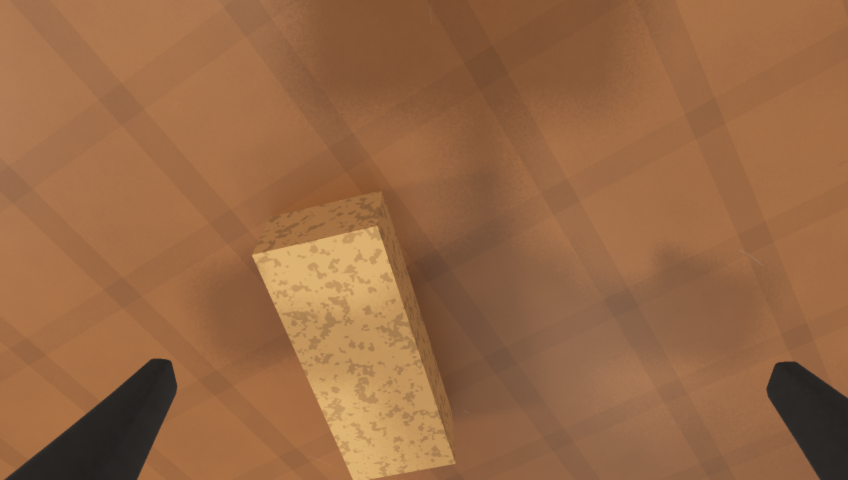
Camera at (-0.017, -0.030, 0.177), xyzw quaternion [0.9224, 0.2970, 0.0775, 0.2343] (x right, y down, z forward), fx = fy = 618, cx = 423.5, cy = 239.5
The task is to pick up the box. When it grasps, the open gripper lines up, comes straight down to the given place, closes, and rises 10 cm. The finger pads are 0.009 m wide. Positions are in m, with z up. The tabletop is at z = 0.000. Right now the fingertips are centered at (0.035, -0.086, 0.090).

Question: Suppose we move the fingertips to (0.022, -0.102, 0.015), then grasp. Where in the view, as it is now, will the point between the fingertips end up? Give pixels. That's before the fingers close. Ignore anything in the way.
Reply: (386, 217)

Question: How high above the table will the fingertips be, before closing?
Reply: 0.015 m

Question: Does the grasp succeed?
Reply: No.

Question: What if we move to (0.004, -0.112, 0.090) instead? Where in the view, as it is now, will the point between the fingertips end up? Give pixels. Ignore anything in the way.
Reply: (254, 391)

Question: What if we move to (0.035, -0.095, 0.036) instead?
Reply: (439, 261)

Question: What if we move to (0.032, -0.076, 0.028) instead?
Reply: (469, 187)

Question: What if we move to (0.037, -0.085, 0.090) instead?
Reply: (486, 379)
